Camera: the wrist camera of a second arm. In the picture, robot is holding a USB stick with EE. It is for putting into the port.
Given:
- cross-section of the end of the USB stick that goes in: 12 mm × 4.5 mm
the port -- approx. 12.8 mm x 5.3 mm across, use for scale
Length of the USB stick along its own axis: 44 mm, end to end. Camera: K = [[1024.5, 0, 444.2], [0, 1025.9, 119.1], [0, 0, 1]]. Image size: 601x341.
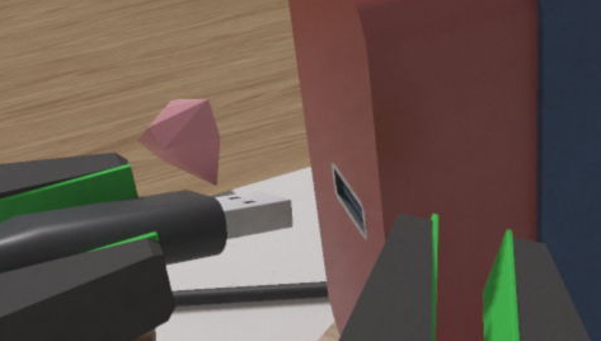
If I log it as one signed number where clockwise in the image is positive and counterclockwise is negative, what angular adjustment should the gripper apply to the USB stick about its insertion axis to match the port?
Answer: 22.3°
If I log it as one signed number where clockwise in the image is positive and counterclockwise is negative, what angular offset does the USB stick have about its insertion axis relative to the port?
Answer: -22.3°
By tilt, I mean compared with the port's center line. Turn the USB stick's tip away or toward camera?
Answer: toward
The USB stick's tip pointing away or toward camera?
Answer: away
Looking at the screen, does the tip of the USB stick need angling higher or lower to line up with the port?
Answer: Higher
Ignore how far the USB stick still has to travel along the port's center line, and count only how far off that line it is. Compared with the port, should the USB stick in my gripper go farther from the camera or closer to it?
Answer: It should go closer to the camera.
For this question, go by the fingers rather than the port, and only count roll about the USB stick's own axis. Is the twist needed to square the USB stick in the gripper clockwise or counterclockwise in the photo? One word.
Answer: clockwise
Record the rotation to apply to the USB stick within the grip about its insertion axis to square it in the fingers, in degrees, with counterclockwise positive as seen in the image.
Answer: -23.6°
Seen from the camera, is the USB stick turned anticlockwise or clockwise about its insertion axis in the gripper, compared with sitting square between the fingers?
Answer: Anticlockwise
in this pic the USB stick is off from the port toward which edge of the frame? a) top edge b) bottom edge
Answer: a
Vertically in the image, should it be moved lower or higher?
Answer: Lower
